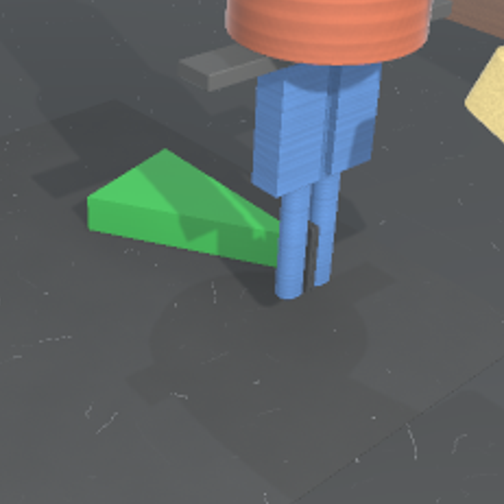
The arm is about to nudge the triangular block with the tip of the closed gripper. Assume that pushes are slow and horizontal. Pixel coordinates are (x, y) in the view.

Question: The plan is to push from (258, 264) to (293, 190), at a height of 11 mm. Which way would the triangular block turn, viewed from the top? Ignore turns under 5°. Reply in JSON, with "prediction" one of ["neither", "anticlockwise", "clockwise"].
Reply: {"prediction": "anticlockwise"}
